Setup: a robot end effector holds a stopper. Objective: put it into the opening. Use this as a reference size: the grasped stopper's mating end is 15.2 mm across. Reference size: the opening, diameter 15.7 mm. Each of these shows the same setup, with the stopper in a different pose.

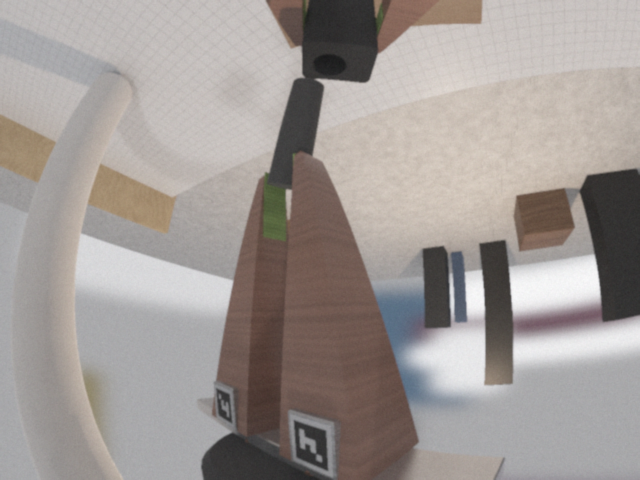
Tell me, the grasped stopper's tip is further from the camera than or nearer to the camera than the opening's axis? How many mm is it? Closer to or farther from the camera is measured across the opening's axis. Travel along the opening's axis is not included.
nearer, 3 mm
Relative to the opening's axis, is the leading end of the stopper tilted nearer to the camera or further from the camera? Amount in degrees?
nearer, 10.4°
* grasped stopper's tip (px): (308, 85)
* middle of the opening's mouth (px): (329, 65)
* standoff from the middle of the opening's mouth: 16 mm

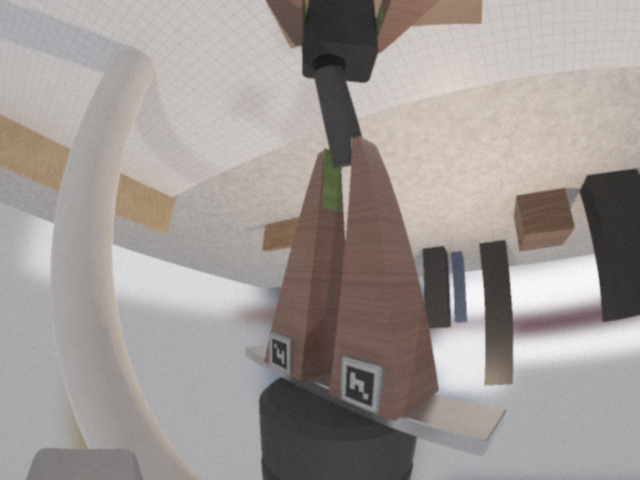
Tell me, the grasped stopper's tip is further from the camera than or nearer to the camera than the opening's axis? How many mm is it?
further, 2 mm
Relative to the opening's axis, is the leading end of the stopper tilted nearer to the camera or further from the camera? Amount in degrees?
nearer, 17.3°
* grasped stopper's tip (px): (327, 71)
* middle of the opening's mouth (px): (329, 65)
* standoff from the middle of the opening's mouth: 3 mm

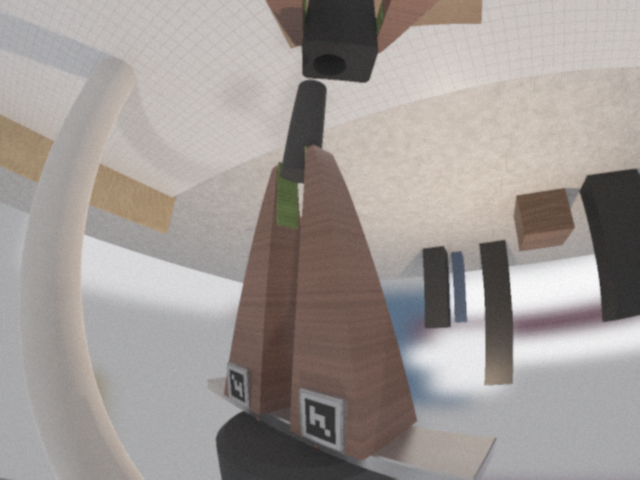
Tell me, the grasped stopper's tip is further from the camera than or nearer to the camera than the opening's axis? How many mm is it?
further, 7 mm
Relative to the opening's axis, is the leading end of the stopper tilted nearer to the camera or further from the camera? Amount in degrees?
further, 0.7°
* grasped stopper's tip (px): (312, 88)
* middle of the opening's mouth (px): (329, 65)
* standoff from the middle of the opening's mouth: 9 mm

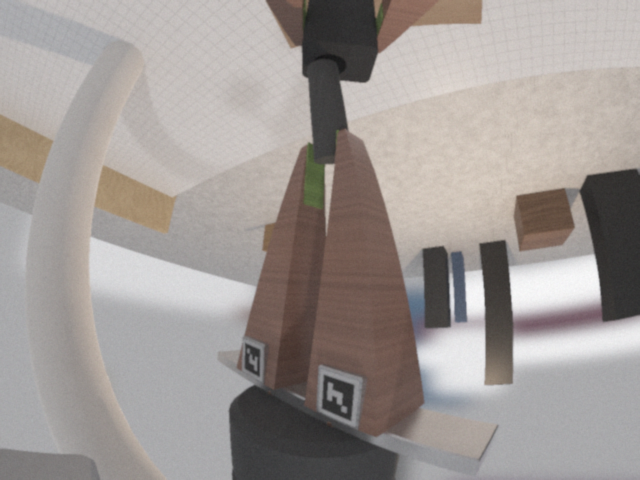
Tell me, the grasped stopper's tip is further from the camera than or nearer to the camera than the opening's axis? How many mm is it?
nearer, 1 mm
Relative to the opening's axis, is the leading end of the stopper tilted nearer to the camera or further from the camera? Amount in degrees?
nearer, 9.7°
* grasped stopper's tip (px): (322, 67)
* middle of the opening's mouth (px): (329, 65)
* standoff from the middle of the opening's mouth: 2 mm

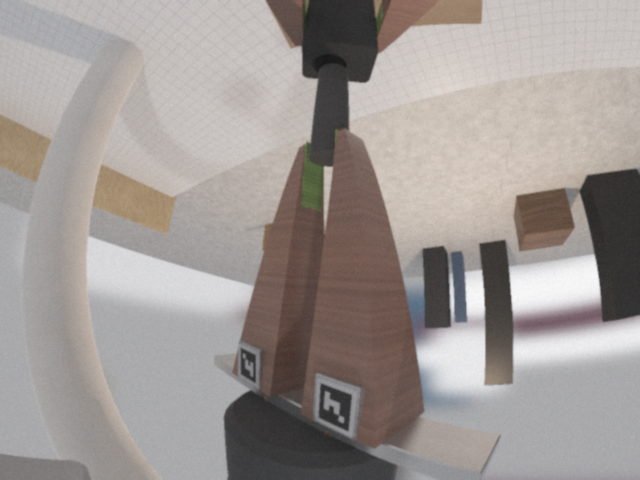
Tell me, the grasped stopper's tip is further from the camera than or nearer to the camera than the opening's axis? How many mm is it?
further, 3 mm
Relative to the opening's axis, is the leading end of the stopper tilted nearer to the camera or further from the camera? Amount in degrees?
further, 0.6°
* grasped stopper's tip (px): (333, 73)
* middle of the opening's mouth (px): (329, 65)
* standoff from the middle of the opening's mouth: 3 mm

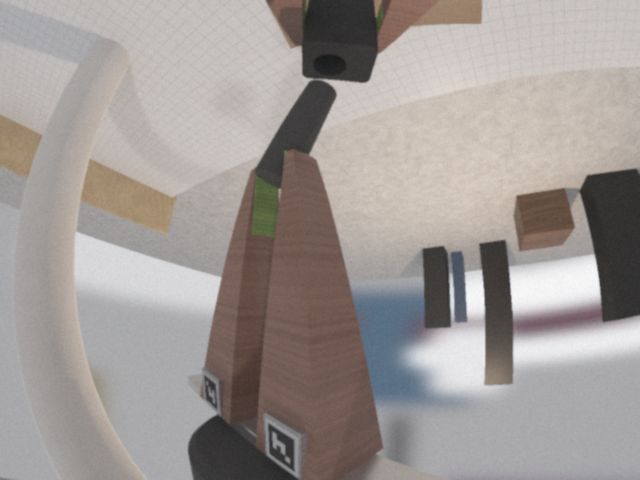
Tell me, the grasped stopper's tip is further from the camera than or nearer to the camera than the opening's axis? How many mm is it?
nearer, 2 mm
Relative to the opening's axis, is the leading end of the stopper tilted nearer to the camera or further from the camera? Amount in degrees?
further, 2.0°
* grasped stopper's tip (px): (322, 90)
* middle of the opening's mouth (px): (329, 65)
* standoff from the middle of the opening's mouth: 18 mm
